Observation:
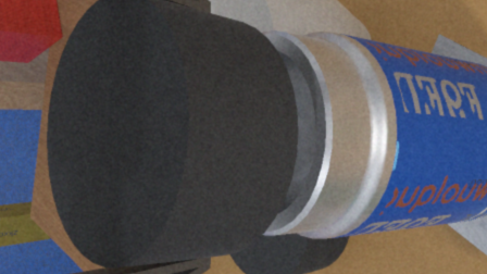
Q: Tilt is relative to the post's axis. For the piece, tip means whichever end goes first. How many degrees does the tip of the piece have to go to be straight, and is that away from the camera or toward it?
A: 6°, toward the camera
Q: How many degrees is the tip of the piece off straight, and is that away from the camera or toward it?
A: 6°, away from the camera
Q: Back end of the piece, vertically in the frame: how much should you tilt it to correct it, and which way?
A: 2°, down
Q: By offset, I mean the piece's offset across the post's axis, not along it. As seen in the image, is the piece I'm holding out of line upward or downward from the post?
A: downward
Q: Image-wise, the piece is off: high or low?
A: Low
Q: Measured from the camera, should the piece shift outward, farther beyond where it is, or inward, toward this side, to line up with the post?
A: Inward
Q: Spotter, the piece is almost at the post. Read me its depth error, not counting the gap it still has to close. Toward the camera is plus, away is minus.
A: -2.5 mm
